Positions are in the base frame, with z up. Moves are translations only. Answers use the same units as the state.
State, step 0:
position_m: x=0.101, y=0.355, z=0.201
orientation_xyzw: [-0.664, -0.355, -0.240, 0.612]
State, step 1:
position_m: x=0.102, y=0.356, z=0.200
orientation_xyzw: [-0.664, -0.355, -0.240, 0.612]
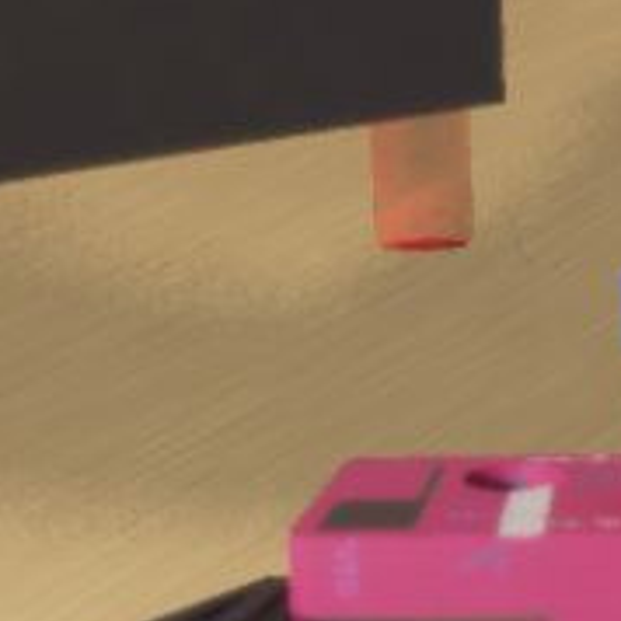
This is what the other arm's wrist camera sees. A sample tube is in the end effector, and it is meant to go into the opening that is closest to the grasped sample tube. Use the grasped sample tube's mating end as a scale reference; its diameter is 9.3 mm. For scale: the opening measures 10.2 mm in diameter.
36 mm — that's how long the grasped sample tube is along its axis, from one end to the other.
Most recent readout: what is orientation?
[-0.664, -0.355, -0.240, 0.612]

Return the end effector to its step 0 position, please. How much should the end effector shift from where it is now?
x=-0.001, y=-0.001, z=0.001
